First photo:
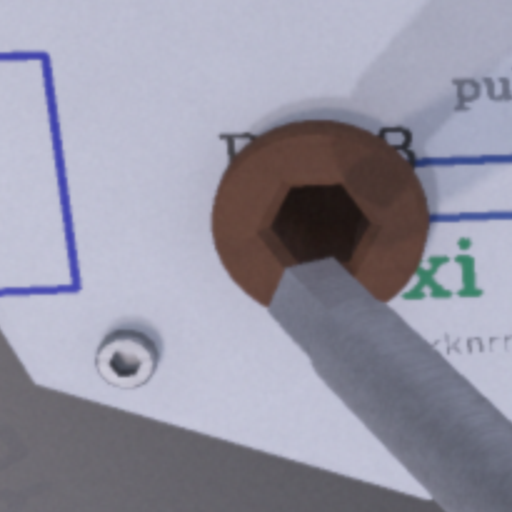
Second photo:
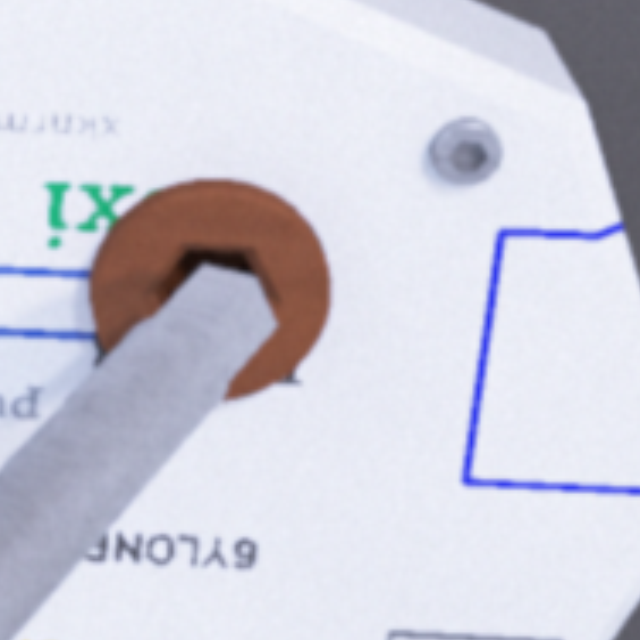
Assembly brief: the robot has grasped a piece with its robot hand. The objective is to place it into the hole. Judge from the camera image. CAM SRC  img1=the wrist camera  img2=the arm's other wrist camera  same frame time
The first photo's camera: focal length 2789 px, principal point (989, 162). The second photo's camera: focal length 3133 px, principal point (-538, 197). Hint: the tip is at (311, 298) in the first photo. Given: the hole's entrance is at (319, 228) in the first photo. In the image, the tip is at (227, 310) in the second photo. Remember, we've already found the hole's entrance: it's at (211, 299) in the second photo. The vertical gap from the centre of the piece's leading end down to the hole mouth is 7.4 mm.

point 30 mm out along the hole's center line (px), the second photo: (262, 504)
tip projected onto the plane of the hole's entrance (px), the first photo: (321, 259)

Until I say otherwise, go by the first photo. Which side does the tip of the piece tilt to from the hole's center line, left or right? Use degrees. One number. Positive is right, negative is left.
-24

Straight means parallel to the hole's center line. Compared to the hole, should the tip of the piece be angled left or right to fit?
Right.
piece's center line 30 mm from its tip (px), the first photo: (460, 447)

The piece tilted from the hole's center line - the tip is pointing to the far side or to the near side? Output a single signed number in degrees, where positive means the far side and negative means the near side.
10

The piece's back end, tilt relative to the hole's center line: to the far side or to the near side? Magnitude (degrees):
near side, 10°
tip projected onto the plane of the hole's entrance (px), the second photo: (215, 265)
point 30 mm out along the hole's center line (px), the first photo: (272, 398)

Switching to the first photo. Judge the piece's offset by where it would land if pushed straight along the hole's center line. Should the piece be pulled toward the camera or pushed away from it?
pulled

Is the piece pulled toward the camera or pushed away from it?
pushed
